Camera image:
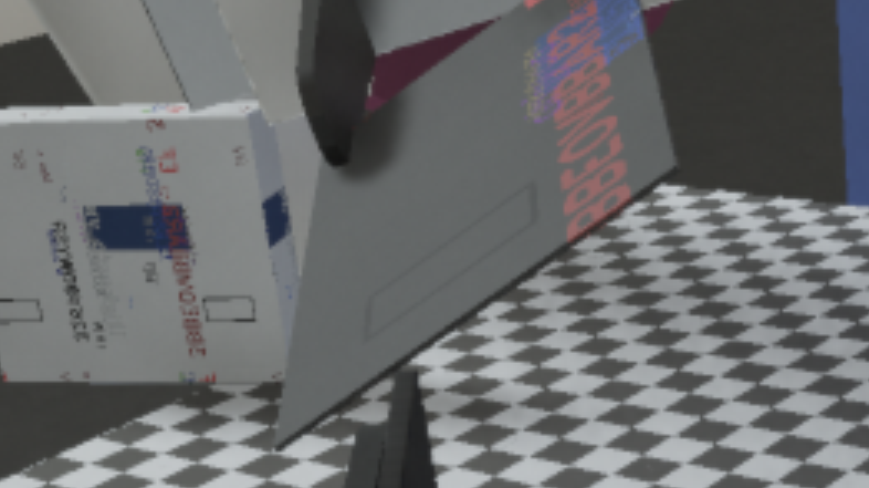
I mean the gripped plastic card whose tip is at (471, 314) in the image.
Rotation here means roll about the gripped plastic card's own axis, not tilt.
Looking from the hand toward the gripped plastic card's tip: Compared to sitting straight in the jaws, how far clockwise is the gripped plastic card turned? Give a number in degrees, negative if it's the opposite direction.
19
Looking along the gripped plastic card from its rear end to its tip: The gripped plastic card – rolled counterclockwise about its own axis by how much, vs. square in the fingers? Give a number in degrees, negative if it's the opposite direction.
-19
